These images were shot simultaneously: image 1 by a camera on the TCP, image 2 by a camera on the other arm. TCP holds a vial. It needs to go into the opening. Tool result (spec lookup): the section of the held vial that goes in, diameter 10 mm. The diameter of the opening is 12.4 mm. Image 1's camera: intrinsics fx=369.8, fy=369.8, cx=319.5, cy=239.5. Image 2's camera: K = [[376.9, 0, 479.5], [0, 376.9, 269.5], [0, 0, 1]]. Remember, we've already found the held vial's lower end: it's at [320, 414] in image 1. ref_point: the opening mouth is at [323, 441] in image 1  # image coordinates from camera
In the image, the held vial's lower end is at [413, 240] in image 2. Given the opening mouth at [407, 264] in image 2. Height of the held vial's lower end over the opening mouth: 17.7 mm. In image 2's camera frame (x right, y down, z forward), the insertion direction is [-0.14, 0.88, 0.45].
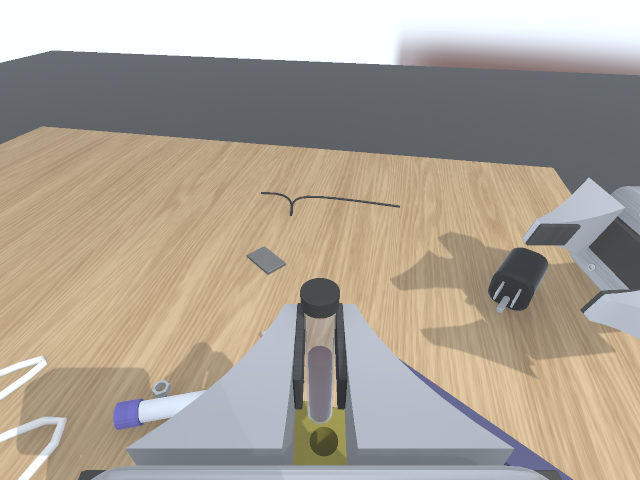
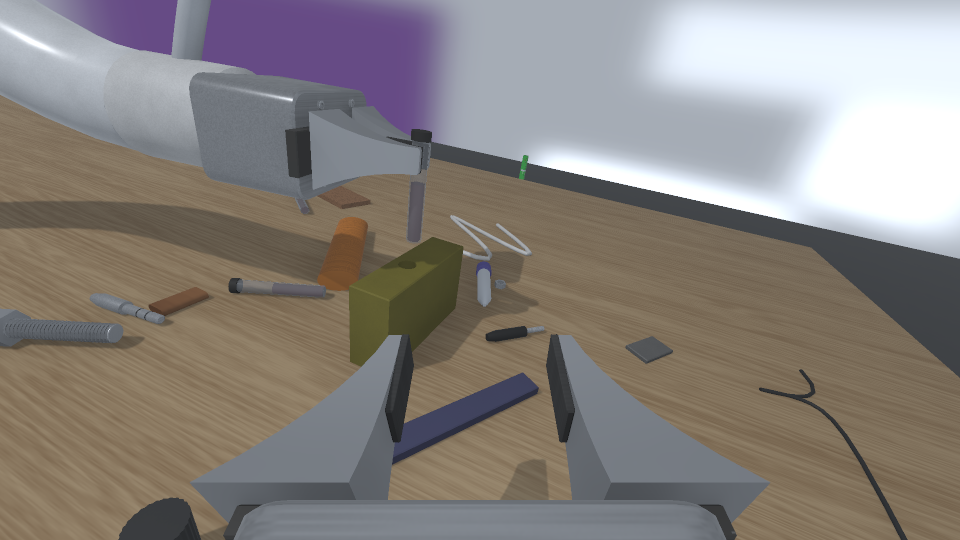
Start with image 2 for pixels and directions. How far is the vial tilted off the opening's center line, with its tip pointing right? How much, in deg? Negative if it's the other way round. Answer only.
0
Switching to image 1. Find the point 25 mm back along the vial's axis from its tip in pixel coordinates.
[320, 378]
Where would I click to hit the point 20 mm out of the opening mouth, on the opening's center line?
[324, 417]
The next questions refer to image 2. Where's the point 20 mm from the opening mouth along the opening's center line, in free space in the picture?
[409, 237]
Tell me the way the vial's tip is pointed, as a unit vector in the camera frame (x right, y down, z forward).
[-0.15, 0.88, 0.45]
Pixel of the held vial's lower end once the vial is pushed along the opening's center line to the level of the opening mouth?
[411, 264]
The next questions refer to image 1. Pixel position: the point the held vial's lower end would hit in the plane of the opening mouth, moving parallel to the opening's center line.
[320, 435]
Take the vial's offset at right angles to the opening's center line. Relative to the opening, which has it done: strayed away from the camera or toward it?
away
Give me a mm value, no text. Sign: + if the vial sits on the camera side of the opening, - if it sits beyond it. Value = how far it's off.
-3
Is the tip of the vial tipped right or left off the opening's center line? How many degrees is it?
0°
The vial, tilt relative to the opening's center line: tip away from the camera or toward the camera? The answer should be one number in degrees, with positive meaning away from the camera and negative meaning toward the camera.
0
